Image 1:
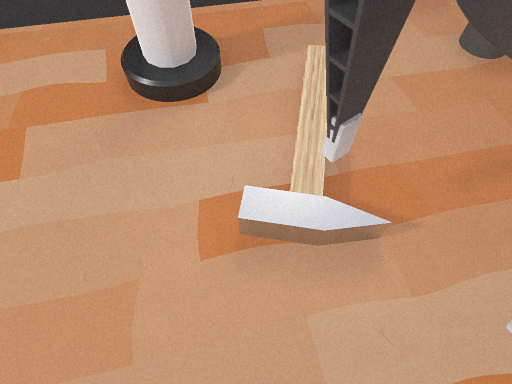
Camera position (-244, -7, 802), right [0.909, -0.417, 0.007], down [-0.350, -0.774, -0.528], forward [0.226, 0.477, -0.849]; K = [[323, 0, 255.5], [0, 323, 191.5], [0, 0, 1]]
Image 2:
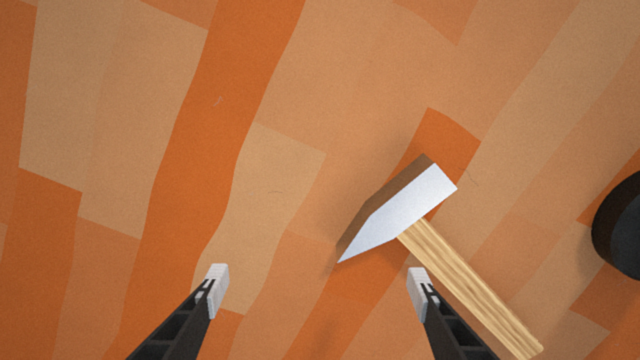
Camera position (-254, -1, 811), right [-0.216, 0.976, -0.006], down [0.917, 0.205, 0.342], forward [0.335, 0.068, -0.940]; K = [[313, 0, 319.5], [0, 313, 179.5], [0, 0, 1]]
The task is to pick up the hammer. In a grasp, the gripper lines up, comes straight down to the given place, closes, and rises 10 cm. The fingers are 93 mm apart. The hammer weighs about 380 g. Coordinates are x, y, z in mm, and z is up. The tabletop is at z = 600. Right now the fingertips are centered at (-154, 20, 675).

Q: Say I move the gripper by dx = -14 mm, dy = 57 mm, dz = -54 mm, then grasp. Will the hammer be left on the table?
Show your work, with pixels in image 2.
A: Open fingertips: (337, 223) and (473, 226)
Their height above the table: 21 mm
Way in: clear.
The fingers overlap it by 3 mm from their tips.
Width at the pads: 35 mm
Once gripped, the pads press on it about 5° from head-on.
Weight: about 380 g
Center of mass: (404, 215), 17 mm horizontally from the middle of where it's gripped
The pads can hold that.
Answer: No.

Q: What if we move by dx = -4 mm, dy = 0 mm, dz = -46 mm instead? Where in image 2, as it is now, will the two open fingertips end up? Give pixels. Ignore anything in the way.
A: (249, 225) and (390, 227)

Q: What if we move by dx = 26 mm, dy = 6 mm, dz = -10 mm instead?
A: (238, 301) and (398, 304)

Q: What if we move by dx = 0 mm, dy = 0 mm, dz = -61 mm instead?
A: (253, 220) and (385, 222)

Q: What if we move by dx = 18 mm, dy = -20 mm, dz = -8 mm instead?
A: (194, 283) and (360, 287)
